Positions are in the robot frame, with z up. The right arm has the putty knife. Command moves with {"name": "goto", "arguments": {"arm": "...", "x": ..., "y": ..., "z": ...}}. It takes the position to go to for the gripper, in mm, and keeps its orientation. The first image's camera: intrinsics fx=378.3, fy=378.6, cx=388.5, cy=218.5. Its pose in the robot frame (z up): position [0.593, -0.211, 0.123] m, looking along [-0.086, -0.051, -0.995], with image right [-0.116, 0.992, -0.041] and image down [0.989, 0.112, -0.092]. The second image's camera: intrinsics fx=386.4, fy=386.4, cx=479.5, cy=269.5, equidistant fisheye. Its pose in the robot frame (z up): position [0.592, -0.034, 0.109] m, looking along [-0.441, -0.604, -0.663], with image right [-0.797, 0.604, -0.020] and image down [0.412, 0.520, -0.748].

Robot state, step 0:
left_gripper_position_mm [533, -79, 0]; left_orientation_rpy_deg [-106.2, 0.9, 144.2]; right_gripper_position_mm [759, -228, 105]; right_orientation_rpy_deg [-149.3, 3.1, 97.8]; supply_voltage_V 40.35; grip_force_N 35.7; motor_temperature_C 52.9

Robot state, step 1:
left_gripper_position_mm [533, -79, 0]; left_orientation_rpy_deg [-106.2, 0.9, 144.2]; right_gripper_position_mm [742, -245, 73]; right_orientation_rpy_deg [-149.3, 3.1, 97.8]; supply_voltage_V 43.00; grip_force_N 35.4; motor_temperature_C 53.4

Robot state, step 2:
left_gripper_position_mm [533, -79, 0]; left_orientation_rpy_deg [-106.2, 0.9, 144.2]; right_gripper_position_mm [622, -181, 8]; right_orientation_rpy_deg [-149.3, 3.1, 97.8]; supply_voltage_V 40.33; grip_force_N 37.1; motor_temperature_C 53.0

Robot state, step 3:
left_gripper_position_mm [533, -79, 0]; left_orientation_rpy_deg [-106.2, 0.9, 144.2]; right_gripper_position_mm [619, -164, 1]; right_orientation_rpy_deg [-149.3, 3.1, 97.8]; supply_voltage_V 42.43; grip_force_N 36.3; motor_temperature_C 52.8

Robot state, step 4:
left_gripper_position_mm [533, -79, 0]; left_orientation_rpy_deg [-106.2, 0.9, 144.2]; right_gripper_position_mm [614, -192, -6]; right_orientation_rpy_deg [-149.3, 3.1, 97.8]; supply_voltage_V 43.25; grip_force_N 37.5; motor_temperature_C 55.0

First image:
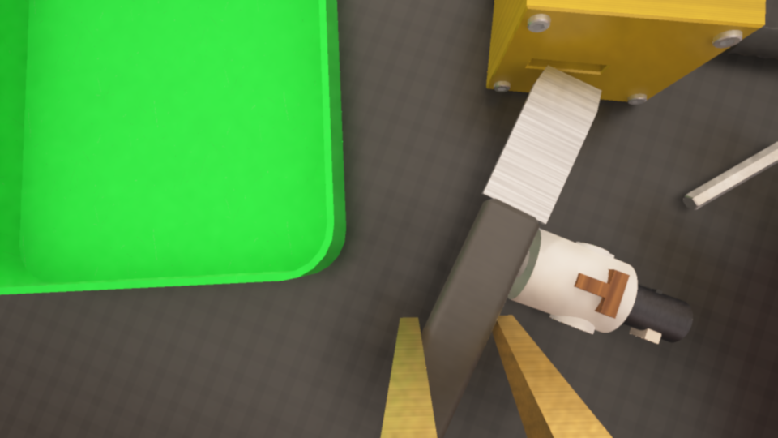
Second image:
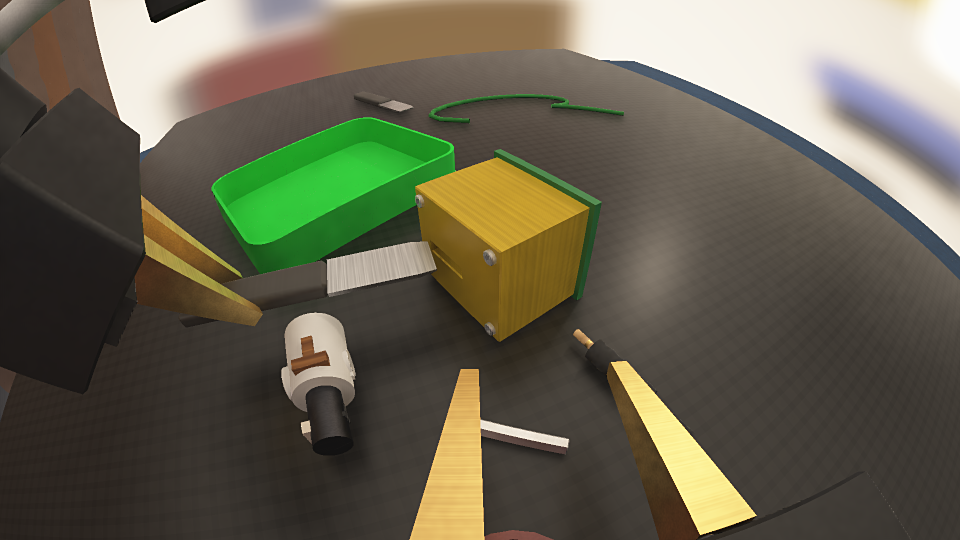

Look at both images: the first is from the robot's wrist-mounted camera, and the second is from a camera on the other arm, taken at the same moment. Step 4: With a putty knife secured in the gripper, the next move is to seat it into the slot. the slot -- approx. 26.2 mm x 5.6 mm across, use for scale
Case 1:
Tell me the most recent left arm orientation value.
[-106.2, 0.9, 144.2]
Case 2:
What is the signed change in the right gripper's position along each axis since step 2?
[-8, -11, -14]
